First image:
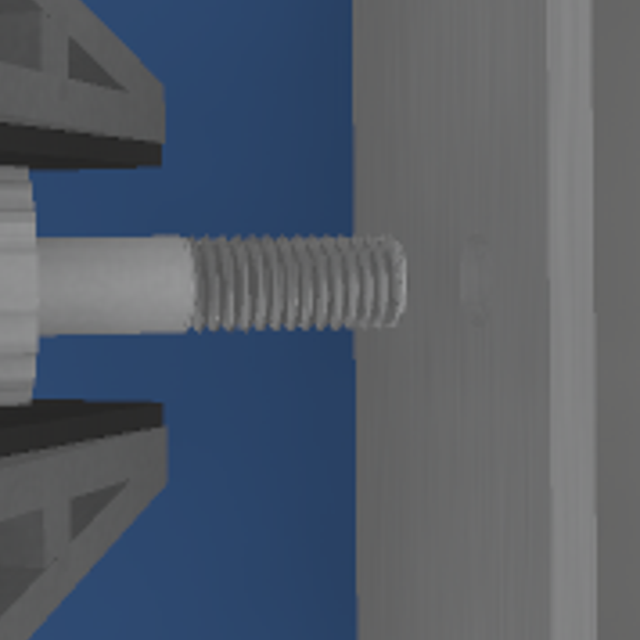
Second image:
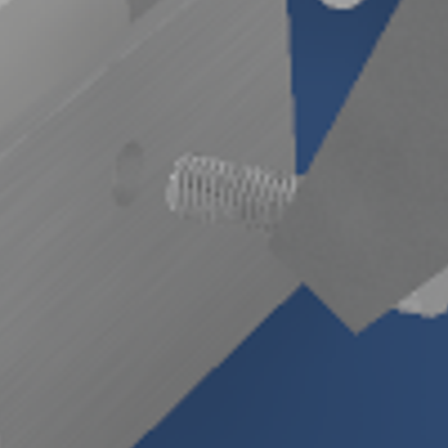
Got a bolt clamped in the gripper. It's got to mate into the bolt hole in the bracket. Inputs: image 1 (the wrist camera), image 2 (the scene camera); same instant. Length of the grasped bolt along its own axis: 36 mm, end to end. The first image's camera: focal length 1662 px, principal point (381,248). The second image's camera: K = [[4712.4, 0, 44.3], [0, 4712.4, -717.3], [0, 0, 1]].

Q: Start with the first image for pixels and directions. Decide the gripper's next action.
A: It's lined up and straight, so slide it straight in.
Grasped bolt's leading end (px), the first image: (393,281)
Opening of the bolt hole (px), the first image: (476,280)
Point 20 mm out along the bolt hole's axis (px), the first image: (248,283)
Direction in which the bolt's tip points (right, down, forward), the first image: [0.95, -0.01, 0.31]
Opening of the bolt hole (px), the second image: (128,174)
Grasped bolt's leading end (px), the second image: (181,184)
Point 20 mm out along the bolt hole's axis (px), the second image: (272,202)
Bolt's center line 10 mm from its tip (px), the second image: (254,198)
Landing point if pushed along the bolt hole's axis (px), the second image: (128,174)
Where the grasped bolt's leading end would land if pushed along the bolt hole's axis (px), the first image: (476,280)
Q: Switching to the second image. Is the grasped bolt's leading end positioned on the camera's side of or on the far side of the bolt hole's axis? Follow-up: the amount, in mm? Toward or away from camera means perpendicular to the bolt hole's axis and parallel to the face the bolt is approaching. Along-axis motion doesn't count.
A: 0.0 mm
